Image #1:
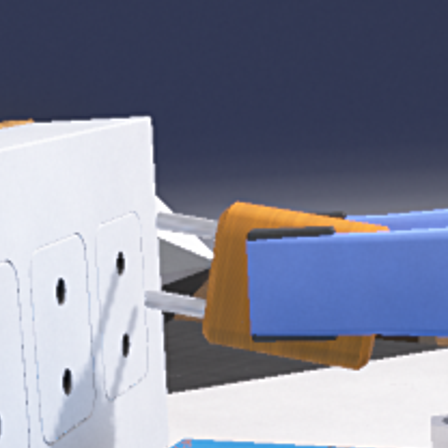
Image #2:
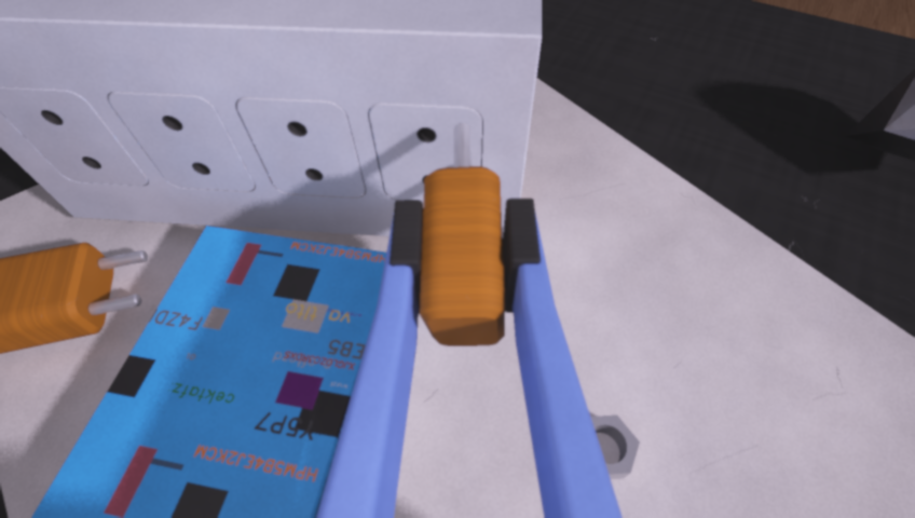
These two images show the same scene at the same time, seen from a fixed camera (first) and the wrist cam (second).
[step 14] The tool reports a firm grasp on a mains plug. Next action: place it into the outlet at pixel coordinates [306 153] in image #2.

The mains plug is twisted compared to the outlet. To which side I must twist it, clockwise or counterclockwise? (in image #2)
Clockwise
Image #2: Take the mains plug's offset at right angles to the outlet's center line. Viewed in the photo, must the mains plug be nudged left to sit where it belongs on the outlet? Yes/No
Yes
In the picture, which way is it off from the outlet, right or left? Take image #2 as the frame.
right
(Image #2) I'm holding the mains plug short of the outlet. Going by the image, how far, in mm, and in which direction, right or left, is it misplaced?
44.3 mm, right
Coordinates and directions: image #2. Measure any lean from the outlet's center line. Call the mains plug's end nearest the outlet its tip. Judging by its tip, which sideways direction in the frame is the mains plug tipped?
Left
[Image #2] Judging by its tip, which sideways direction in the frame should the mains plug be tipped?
Right
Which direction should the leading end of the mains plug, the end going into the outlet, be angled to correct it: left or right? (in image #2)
right
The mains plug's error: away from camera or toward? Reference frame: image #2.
Toward the camera.
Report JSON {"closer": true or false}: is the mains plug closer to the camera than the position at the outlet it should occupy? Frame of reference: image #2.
{"closer": true}
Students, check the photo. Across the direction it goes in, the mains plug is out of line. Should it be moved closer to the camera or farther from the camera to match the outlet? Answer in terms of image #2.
Farther
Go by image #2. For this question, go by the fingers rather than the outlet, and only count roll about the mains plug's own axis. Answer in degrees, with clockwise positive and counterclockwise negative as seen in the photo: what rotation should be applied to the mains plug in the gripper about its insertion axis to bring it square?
+4°
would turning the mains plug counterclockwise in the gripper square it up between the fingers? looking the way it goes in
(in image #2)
no
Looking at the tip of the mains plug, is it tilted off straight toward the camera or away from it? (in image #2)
Toward
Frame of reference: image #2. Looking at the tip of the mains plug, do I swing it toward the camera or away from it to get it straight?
Away
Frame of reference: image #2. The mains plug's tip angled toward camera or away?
toward
